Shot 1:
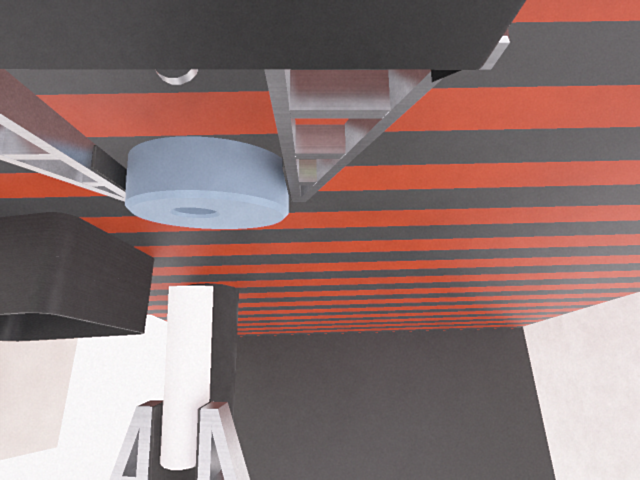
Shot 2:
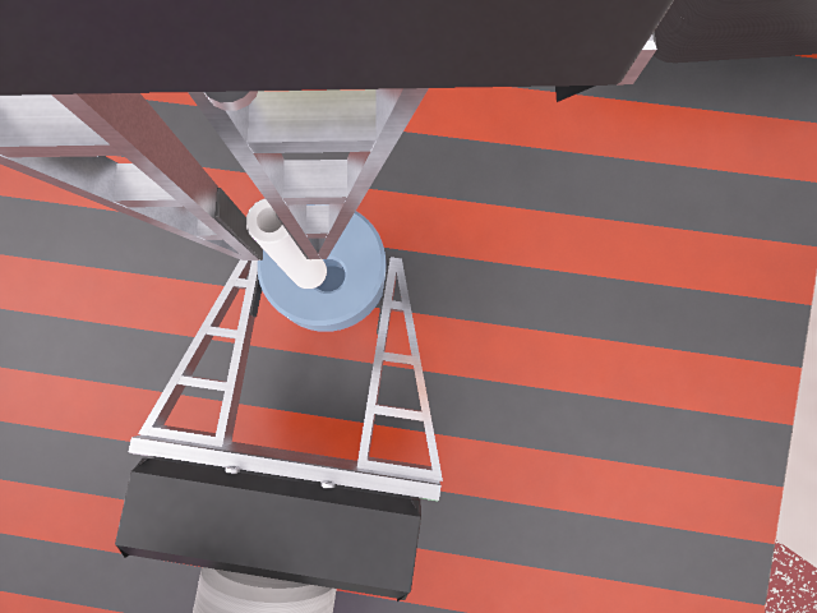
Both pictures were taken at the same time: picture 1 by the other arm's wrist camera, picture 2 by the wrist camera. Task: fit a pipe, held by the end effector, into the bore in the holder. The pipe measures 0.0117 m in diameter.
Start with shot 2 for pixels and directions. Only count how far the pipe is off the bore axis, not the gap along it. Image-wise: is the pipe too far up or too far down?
Too far down
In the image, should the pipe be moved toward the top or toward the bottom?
Top
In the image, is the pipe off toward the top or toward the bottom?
Bottom
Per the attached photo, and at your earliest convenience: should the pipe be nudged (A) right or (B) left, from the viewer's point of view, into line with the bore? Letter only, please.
A
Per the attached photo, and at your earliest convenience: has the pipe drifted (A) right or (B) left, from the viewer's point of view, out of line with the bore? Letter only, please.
B
